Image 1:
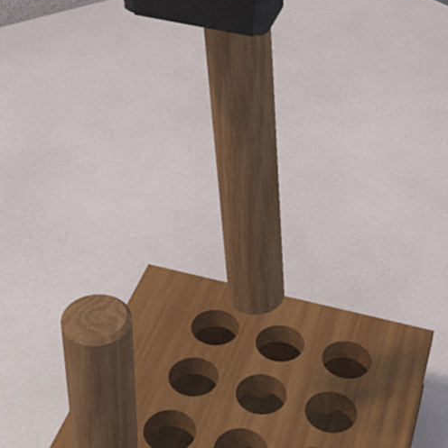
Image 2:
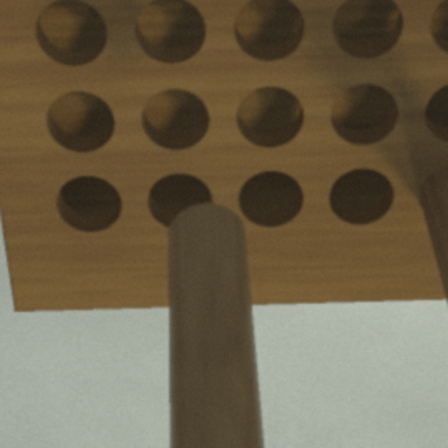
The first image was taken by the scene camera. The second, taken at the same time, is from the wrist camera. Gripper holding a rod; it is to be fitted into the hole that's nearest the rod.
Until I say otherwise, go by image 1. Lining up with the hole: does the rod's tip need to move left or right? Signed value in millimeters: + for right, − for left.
+1.6

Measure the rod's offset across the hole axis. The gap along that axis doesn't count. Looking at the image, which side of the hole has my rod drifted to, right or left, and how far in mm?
Left, 1.6 mm

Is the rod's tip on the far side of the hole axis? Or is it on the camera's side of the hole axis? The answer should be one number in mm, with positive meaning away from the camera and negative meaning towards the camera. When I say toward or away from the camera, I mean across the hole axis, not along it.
-4.0

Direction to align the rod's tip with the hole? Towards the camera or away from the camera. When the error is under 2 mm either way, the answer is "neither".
away

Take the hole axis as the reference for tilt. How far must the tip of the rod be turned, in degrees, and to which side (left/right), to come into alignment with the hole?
5 degrees, left

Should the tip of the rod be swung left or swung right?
It should be swung left.
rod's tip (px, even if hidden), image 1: [256, 297]
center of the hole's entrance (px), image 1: [261, 394]
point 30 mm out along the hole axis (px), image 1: [268, 271]
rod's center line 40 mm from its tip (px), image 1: [242, 93]
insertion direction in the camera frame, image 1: [-0.02, 0.81, 0.59]
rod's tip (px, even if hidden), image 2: [206, 232]
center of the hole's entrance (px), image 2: [175, 119]
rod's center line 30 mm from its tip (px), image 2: [215, 411]
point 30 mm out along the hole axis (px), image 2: [169, 237]
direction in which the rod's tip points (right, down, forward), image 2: [-0.06, -0.63, 0.78]
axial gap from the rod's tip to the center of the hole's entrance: 28.1 mm
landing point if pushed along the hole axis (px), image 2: [207, 123]
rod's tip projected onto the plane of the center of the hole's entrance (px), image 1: [251, 411]

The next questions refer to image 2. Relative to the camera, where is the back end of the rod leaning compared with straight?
Away from the camera

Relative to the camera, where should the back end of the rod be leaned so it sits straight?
Toward the camera

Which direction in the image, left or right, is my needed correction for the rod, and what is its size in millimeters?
Left, 4.3 mm

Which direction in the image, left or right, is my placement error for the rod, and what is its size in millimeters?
Right, 4.3 mm

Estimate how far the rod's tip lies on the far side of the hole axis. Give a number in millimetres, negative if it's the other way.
+0.3
